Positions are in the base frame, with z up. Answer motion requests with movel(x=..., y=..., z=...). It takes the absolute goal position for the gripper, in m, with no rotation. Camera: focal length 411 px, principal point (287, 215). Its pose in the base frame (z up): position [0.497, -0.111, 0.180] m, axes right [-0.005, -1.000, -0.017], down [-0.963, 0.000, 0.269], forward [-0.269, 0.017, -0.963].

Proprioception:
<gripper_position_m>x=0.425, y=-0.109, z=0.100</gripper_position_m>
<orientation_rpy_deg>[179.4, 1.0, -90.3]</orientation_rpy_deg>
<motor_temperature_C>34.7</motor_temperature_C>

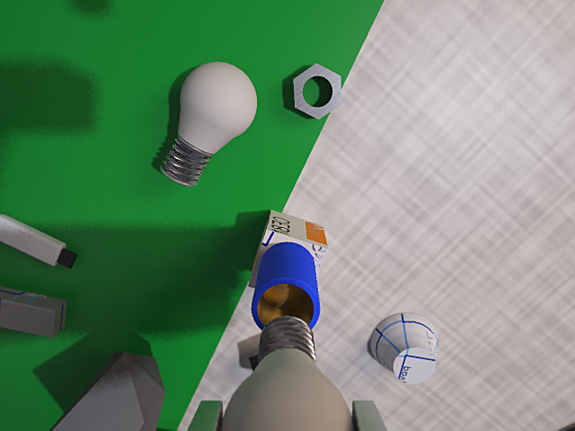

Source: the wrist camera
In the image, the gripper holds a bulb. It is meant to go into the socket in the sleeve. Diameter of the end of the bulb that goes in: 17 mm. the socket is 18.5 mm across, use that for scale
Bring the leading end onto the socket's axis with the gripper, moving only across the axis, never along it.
movel(x=0.431, y=-0.109, z=0.100)
